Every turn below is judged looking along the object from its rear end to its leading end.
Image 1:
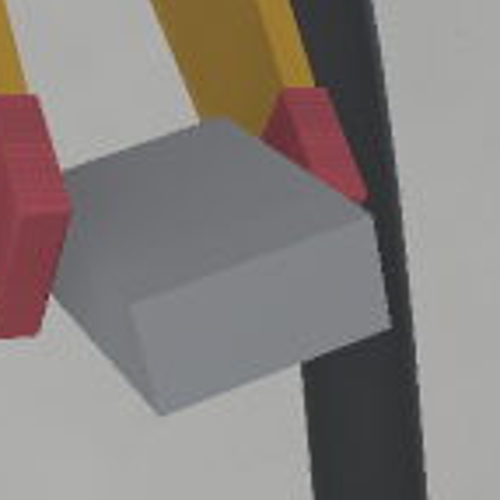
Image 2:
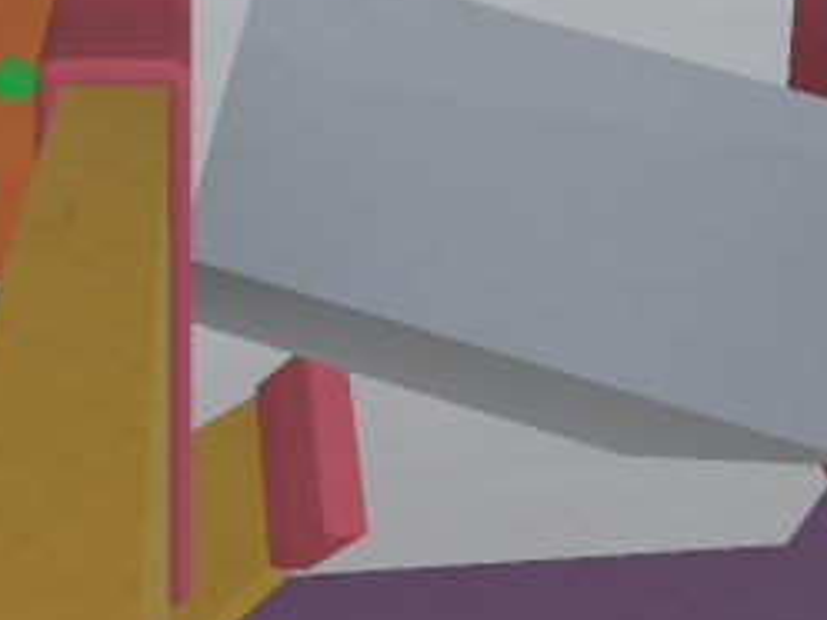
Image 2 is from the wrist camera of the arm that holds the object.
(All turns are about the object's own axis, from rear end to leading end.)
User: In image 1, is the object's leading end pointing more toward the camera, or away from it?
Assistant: toward

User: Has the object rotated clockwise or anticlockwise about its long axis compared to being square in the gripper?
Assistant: clockwise
